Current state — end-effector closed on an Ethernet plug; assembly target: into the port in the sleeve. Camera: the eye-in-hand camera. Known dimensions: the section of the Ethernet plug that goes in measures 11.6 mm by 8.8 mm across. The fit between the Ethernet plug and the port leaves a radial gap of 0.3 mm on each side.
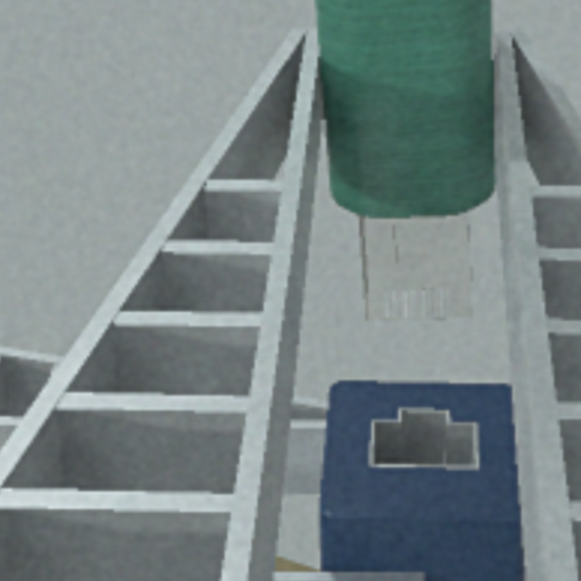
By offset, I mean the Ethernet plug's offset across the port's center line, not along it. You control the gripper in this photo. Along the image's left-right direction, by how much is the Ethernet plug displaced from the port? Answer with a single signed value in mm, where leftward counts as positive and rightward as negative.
+0.9 mm

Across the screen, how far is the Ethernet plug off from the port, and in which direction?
0.9 mm to the left

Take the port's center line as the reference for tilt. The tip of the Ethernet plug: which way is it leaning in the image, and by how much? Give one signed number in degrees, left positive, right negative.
-4°

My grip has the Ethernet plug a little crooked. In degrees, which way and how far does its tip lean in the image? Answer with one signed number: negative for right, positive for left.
-4°

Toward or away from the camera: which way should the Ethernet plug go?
Away from the camera
